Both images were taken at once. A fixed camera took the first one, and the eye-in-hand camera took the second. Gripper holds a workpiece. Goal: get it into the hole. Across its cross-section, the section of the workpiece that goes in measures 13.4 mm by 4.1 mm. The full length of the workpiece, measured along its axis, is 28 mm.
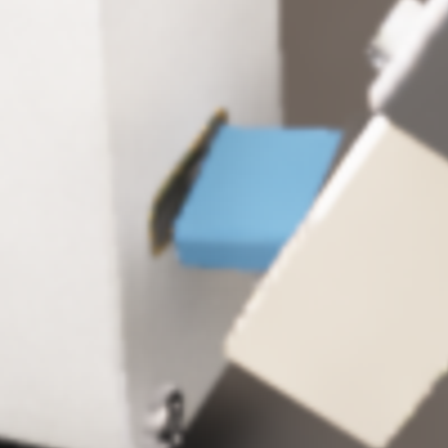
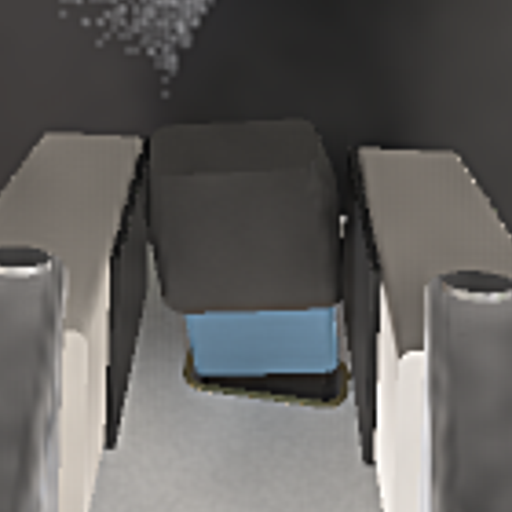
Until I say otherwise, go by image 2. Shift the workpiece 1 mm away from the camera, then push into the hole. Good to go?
Not yet. That move goes the wrong way. Swing the workpiece's back end 5.6 degrees right and 5.4 degrees away from the camera, pivoting on its tip. Twist it 7.7 degrees clockwise, as seen from its back end. Move the workpiece 1 mm towards the camera. Then guide it straight in.
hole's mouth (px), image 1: (189, 181)
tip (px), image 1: (201, 195)
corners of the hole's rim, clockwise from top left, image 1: (223, 109), (225, 158), (154, 255), (151, 205)
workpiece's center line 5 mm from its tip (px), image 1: (263, 198)
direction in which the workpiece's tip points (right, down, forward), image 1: [-0.98, -0.05, 0.17]
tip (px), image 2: (266, 356)
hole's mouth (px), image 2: (266, 373)
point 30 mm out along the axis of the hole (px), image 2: (264, 127)
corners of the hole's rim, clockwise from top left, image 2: (197, 344), (344, 364), (338, 404), (188, 382)
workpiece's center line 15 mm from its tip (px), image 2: (249, 251)
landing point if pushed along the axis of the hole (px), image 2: (266, 363)
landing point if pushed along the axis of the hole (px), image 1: (191, 193)

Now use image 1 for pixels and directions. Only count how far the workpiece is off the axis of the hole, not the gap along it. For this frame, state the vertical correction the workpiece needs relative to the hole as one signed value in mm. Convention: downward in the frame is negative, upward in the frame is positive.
+1 mm

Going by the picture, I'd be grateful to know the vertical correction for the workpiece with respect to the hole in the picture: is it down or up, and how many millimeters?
Up, 1 mm
